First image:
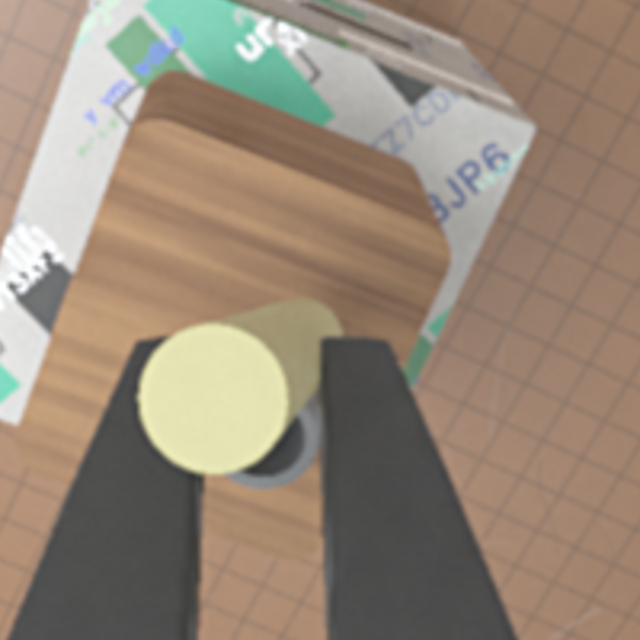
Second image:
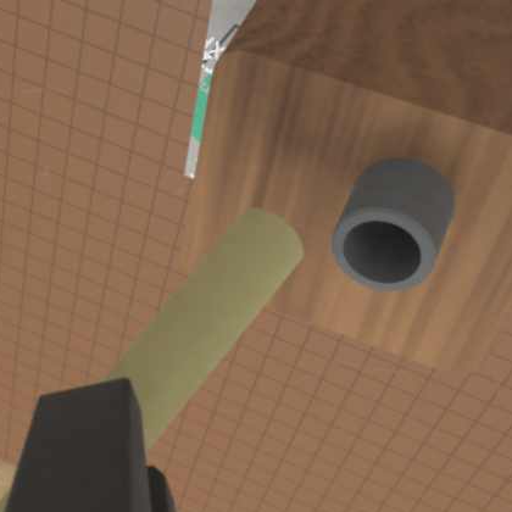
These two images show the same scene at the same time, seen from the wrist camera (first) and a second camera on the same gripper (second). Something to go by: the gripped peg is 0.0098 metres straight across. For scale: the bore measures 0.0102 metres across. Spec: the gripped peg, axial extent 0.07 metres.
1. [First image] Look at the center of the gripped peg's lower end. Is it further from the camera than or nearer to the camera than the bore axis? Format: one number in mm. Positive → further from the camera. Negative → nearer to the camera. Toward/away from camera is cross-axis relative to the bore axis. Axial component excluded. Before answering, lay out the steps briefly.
The first image: tip at (300, 341), bore at (263, 438)
The second image: tip at (271, 237), bore at (381, 252)
Let g be the gap along the axis, d the offset away from the first image's camera, and s the offset to the right in the first image
s ≈ 4.7 mm
In the first image it looks -11.1 mm out along the axis: 0.4 g + 0.92 d - 0.03 s = -11.1
In the second image it looks 2.9 mm out along the axis: 0.66 g - 0.32 d - 0.68 s = 2.9
Solving: g = 2.9 mm, d = -13.2 mm
Final answer: -13.2

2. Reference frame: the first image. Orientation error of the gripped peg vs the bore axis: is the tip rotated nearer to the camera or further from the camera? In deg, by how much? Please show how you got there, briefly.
Tip at (300, 341)
50 mm back along its center line: (248, 375)
If it were straight, that would be at (314, 547)
The difference has a component of 161.9 px nearer to the camera
At about 11.3 px/mm, that's 161.9 / 11.3 = 14.3 mm
Its tail end leans asin(14.3 / 50) = 17° that way, so its tip points further from the camera
Final answer: Further, 17°

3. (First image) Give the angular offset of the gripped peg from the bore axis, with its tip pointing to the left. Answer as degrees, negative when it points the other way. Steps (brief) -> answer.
Tip at (300, 341)
50 mm back along its center line: (248, 375)
If it were straight, that would be at (314, 547)
The difference has a component of 60.2 px to the left
At about 12.39 px/mm, that's 60.2 / 12.39 = 4.9 mm
Its tail end leans asin(4.9 / 50) = 6° that way, so its tip points to the right
Final answer: -6

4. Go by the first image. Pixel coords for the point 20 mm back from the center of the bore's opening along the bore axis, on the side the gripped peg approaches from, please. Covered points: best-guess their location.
(263, 514)

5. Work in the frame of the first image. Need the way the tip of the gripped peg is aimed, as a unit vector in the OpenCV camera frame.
[0.11, -0.07, 0.99]

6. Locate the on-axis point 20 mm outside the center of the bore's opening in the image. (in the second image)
(337, 358)

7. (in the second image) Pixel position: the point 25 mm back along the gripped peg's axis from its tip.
(159, 373)

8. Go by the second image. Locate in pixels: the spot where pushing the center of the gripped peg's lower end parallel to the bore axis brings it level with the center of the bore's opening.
(277, 223)

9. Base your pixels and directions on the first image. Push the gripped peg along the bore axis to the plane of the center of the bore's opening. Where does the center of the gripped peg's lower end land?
(299, 332)
